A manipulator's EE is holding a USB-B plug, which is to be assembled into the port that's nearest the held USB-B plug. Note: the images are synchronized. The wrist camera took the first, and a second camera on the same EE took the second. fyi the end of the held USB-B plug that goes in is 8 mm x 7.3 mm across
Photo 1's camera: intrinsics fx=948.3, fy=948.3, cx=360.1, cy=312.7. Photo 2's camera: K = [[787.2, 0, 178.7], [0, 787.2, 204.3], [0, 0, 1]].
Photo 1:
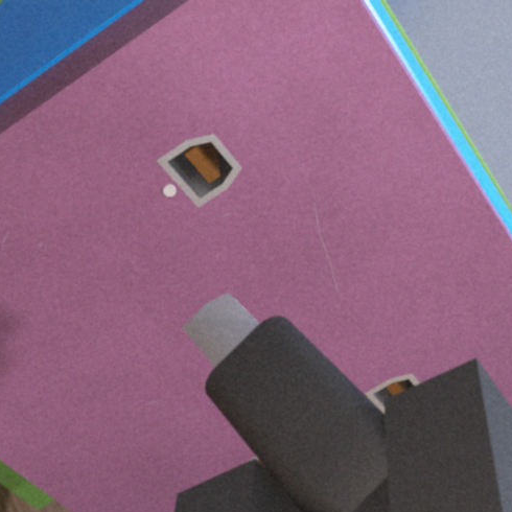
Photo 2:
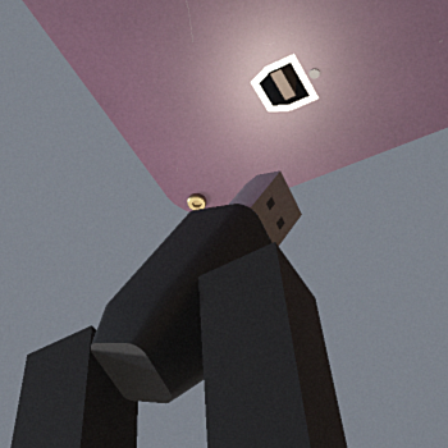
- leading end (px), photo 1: (219, 322)
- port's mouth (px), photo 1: (202, 167)
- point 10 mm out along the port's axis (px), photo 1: (205, 199)
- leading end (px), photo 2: (272, 194)
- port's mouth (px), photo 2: (282, 86)
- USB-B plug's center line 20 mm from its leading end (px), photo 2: (208, 275)
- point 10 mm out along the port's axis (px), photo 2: (281, 114)
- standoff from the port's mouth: 37.3 mm
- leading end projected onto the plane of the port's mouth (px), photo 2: (281, 75)
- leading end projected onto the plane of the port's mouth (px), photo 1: (207, 181)
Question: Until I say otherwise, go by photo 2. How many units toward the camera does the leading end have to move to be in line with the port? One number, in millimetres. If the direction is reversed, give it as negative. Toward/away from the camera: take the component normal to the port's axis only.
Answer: -2.6
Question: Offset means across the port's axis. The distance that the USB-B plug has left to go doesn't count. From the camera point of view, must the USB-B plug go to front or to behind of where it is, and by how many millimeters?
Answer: To behind, 2.6 mm
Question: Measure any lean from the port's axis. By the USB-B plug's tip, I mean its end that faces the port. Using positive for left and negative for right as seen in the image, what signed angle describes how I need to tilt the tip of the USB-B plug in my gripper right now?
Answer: 24°
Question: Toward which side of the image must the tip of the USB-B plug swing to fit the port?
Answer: Left
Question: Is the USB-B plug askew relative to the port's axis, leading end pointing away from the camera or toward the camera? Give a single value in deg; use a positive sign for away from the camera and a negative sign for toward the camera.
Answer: -2
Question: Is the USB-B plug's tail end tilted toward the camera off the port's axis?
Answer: no
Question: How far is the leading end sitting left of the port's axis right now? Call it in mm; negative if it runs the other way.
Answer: 0.5
